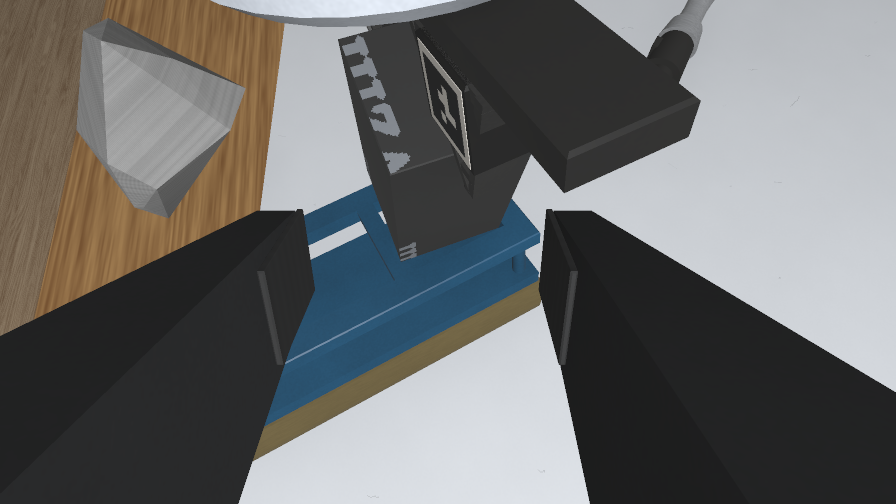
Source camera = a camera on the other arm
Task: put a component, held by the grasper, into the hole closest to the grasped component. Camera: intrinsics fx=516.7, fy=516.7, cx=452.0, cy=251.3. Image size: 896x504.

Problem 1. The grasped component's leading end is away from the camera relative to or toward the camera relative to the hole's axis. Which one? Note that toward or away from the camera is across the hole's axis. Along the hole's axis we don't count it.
Toward
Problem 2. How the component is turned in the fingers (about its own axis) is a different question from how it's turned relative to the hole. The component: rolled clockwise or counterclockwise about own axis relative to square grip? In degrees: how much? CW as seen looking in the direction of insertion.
Clockwise, 5 deg
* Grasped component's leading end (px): (432, 199)
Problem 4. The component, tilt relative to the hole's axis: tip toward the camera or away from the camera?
Away
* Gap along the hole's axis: 11 mm
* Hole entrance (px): (436, 214)
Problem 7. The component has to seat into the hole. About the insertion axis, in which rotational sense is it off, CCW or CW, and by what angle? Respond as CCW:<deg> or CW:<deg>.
CW:7
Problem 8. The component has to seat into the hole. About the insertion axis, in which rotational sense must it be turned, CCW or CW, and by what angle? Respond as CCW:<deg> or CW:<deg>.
CCW:7
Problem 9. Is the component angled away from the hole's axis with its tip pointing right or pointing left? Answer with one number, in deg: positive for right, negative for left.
-6
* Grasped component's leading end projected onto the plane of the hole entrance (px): (436, 219)
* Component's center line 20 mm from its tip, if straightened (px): (422, 156)
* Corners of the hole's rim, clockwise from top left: (372, 203), (456, 164), (504, 225), (413, 271)
